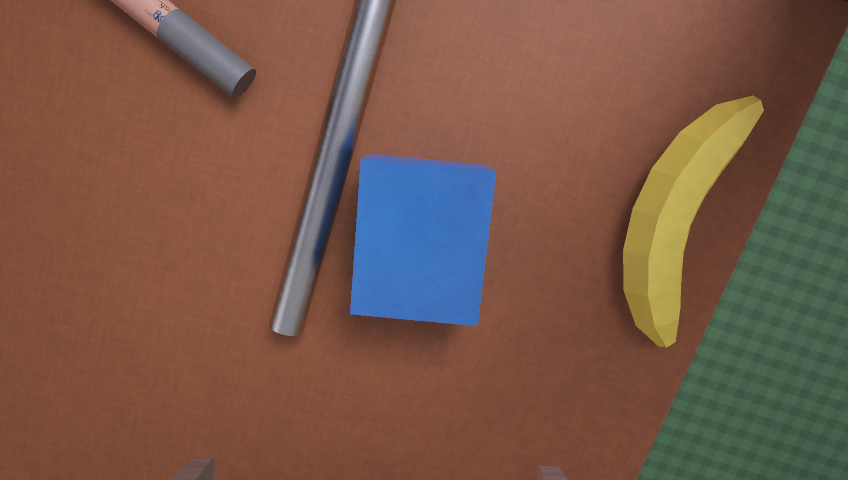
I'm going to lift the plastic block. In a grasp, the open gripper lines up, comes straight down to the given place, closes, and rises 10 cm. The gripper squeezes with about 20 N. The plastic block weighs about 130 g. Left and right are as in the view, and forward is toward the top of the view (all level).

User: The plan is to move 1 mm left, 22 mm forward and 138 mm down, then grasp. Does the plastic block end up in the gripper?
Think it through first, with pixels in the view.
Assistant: Open fingertips: (332, 232) and (477, 235)
Their height above the table: 20 mm
Way in: a finger hits the plastic block at (482, 241).
Answer: No

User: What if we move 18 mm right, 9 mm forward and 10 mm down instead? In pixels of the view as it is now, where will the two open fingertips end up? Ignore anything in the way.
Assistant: (311, 399) and (614, 407)

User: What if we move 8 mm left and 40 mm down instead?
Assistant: (244, 376) and (481, 382)

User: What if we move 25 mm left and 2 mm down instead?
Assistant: (100, 459) and (417, 467)
